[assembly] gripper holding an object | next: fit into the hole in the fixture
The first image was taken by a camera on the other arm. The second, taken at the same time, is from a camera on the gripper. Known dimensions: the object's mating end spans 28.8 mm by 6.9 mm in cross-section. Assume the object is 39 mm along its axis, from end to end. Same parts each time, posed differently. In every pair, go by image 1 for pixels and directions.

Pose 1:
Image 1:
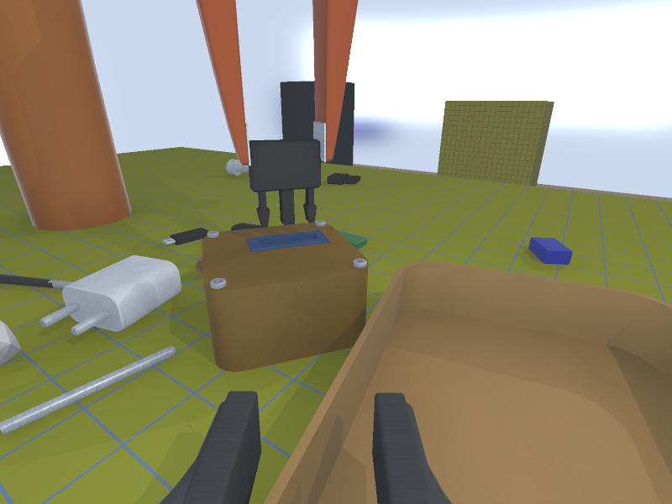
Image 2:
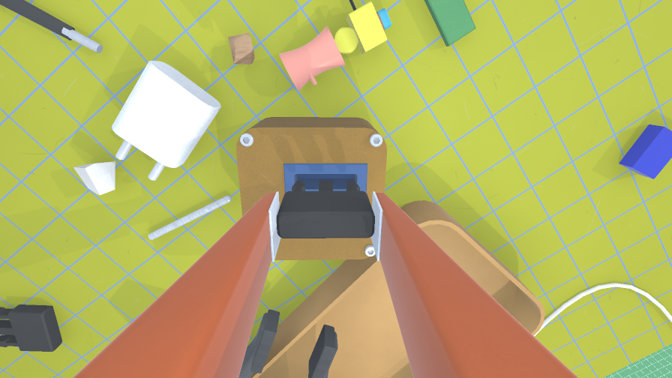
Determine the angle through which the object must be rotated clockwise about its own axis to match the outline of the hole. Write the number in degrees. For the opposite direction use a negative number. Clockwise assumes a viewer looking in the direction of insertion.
0

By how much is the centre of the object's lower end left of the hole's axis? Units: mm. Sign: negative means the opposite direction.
0.0

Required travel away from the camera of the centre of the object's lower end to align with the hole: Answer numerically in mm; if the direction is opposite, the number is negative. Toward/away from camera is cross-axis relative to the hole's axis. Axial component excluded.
0.0

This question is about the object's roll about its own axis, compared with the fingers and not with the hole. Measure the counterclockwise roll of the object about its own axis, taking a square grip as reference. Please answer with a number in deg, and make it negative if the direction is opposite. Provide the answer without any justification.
0

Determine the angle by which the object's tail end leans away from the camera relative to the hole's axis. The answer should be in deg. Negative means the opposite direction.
0

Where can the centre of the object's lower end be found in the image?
(287, 222)

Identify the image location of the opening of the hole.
(288, 238)

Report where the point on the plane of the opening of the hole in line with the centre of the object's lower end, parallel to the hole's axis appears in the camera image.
(288, 238)

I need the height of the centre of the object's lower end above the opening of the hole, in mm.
8.5 mm

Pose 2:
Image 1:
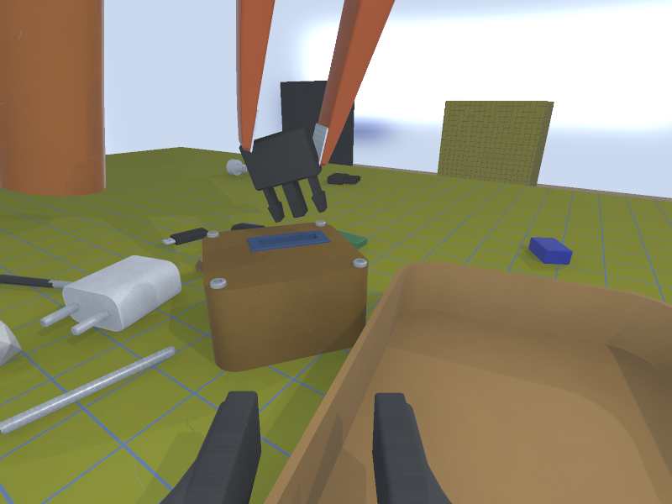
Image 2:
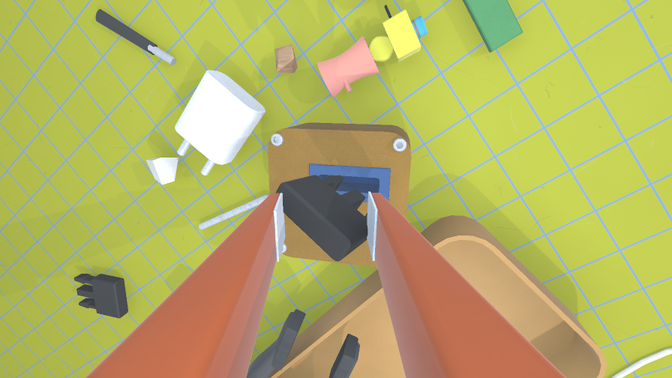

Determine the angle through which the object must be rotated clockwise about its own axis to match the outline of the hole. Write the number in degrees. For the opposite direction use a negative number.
-32

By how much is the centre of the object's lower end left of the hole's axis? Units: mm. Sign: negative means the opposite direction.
-6.8

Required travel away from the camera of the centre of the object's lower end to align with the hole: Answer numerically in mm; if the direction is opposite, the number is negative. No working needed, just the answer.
1.4

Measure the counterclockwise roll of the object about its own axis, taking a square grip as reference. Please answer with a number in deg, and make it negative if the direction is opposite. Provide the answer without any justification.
-34

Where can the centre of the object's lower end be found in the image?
(301, 214)

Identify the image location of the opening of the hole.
(288, 238)

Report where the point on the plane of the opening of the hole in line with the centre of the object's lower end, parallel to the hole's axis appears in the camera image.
(302, 239)

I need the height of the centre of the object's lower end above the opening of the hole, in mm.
12.9 mm

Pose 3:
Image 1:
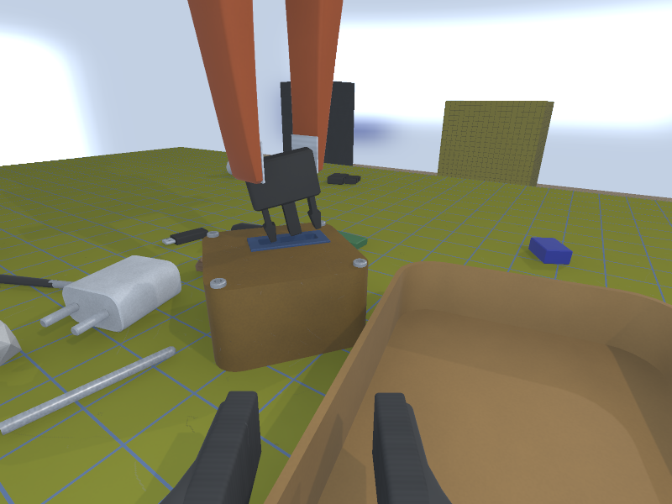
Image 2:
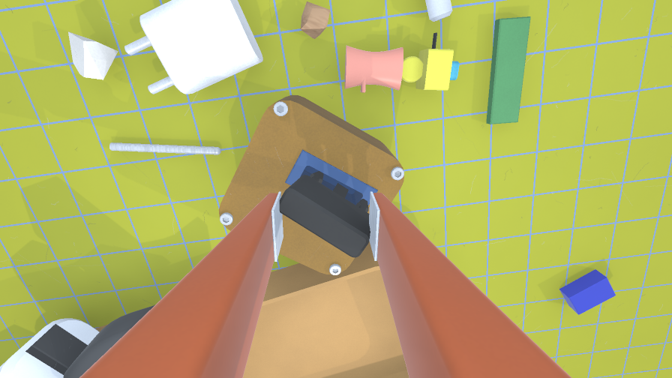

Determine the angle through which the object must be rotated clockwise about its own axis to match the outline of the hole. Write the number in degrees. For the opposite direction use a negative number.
-1

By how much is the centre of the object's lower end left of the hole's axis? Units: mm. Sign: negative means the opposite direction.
-3.5

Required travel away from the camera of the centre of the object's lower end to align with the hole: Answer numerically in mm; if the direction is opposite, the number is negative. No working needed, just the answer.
-1.0

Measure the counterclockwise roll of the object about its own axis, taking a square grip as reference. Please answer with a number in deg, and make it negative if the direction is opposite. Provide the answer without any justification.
-31

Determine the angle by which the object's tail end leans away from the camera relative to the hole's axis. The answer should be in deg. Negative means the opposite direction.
-4

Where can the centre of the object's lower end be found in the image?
(295, 232)

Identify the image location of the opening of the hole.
(288, 238)

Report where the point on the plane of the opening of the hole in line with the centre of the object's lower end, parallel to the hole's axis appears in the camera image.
(295, 238)

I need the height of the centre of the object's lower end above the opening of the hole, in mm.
2.8 mm

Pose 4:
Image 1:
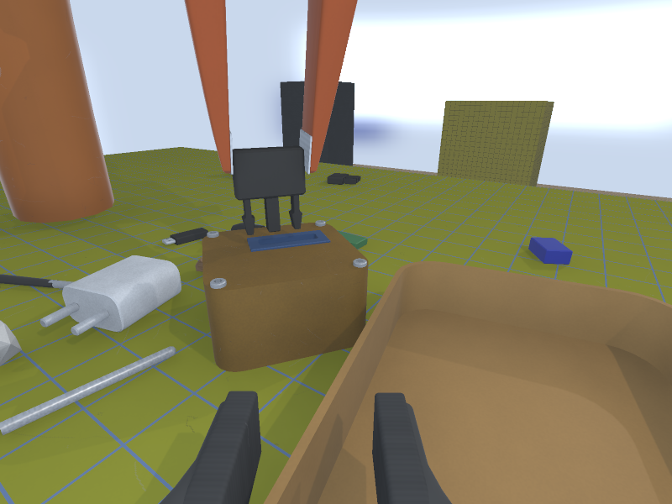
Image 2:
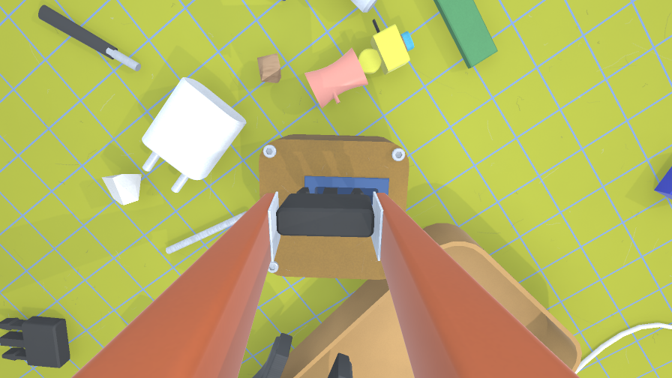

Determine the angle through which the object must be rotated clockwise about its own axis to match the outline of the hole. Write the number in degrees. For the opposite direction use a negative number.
1

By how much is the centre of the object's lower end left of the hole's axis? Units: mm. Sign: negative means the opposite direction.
7.1

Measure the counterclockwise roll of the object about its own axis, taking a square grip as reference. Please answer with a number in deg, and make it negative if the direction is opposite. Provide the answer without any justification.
0

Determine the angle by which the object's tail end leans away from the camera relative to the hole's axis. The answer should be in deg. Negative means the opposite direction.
0

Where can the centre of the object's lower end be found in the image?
(273, 229)

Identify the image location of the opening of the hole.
(288, 238)

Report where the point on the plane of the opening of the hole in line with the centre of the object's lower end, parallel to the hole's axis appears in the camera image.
(274, 239)

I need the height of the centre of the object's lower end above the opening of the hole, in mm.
5.1 mm

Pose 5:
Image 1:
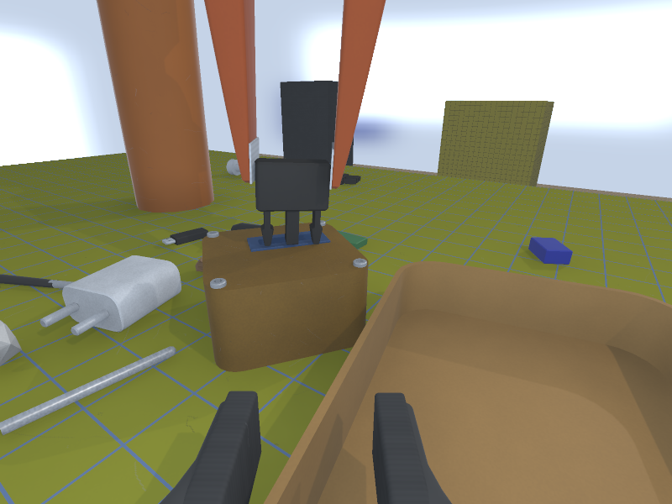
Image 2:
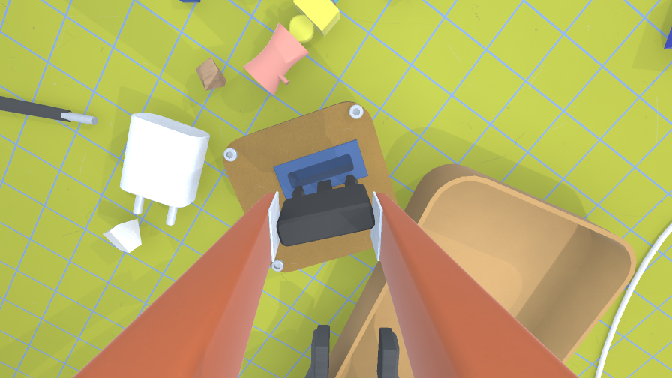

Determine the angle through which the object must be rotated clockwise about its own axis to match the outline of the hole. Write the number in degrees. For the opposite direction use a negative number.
-6

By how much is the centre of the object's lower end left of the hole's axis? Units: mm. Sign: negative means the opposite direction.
-1.5

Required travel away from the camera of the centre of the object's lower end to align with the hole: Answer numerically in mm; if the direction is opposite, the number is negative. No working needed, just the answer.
7.2

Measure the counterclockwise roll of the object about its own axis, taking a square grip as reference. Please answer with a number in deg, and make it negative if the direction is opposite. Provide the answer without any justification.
13

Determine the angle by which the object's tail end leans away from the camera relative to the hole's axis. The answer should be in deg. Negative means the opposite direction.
-4

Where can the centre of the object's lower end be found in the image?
(291, 242)

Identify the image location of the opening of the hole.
(288, 238)

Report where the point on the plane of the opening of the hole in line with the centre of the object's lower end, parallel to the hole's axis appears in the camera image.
(291, 244)

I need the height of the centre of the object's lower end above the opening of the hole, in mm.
1.0 mm

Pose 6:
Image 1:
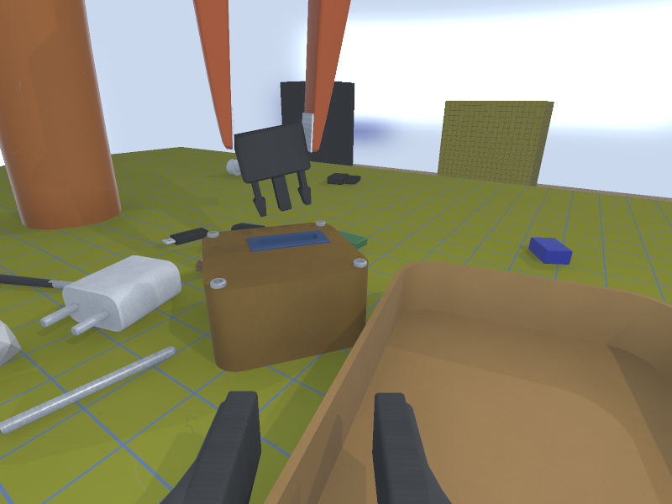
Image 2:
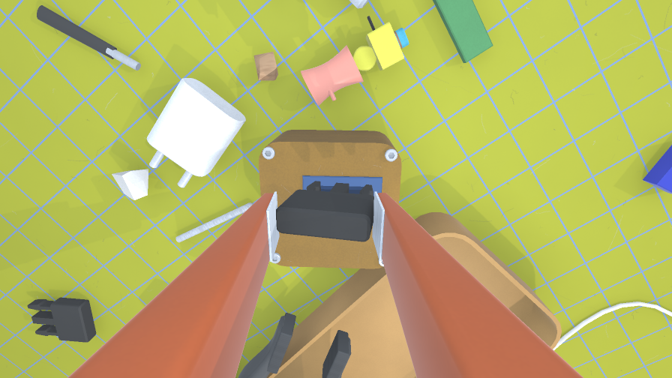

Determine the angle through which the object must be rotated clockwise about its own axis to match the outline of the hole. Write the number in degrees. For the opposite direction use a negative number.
0

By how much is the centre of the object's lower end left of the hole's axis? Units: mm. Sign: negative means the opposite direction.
0.9

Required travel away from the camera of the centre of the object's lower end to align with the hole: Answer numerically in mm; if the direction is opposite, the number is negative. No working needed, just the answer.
-6.5

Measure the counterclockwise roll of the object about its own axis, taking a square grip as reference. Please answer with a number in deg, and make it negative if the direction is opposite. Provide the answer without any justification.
0

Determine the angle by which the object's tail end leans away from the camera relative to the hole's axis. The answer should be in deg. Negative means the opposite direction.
-1

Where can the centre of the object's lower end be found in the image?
(285, 208)

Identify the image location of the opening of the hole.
(288, 238)

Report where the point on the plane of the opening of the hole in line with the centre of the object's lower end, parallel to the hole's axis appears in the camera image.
(286, 234)

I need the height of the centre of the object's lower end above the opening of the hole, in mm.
13.8 mm
